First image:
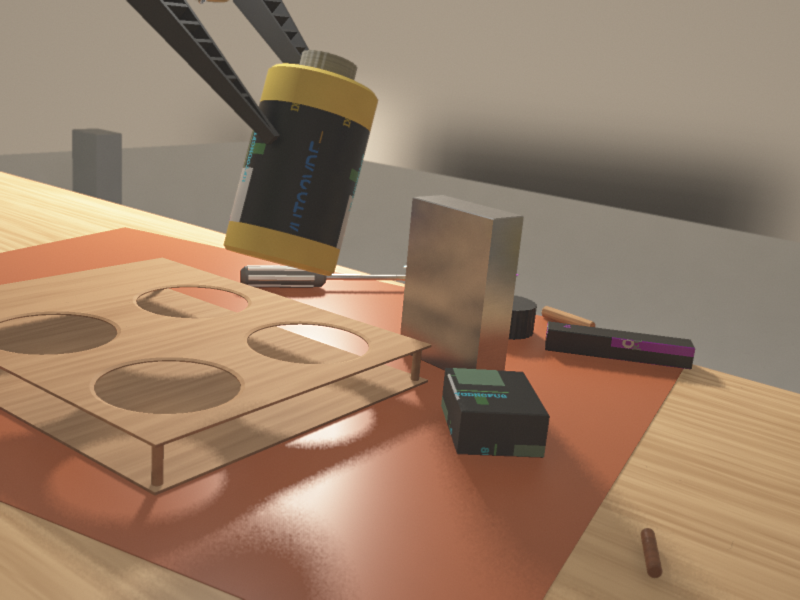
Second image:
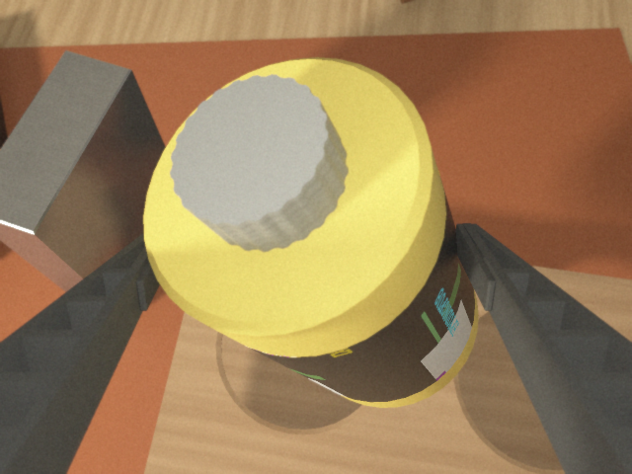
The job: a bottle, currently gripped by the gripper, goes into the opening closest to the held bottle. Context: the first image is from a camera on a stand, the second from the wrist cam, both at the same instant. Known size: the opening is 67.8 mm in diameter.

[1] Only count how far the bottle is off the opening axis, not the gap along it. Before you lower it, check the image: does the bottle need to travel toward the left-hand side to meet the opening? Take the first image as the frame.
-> No
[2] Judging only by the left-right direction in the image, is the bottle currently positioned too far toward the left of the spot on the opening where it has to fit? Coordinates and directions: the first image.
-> Yes
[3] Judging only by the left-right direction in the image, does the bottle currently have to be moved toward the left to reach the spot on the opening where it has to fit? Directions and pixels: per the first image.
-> No
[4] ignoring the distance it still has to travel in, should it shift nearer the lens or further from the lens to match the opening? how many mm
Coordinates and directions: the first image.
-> further from the lens, 22 mm
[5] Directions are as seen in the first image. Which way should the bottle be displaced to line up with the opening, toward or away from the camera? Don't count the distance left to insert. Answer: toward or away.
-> away
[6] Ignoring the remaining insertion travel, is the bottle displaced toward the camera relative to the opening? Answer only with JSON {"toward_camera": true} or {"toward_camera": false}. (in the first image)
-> {"toward_camera": true}
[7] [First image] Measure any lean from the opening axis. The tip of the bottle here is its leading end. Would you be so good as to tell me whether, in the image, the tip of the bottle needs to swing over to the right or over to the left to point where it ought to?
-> It needs to swing 11° over to the right.
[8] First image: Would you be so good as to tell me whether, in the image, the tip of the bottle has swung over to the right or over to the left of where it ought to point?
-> It has swung 11° over to the left.
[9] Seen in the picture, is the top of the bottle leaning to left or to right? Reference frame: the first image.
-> right
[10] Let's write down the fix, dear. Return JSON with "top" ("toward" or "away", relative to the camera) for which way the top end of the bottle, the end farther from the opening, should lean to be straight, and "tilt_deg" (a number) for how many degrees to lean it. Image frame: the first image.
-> {"top": "toward", "tilt_deg": 16}
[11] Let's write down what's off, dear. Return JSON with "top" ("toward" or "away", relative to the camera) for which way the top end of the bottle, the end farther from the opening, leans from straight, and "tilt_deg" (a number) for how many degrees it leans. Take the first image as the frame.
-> {"top": "away", "tilt_deg": 16}
